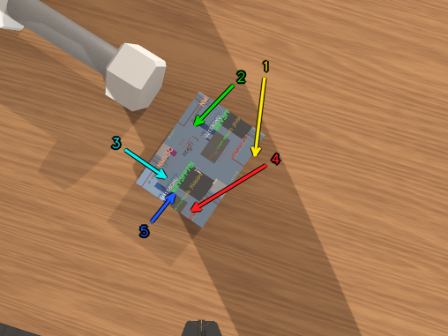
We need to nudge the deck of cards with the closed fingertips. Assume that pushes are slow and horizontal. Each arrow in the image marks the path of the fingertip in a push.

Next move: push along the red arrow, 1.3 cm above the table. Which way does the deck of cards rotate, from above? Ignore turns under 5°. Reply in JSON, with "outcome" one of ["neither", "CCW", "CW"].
{"outcome": "CW"}
